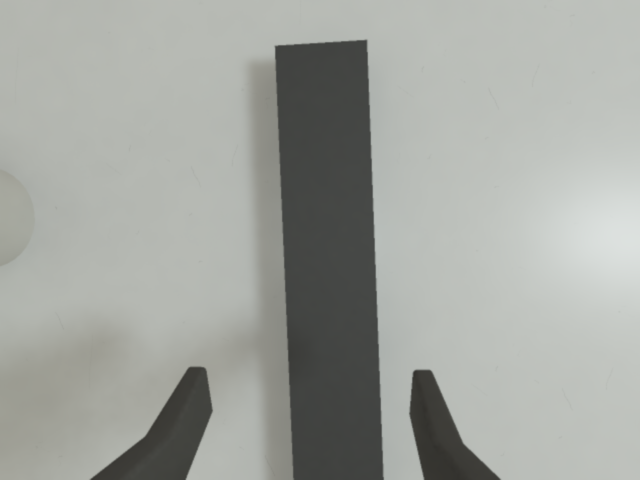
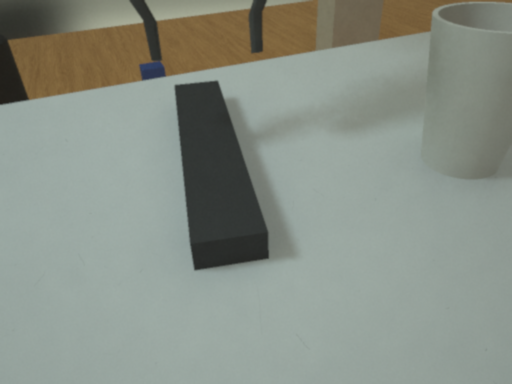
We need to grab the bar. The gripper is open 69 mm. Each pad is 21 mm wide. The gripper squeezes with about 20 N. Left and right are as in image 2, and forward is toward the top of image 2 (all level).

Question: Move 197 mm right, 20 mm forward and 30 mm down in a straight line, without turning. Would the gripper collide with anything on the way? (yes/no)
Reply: no
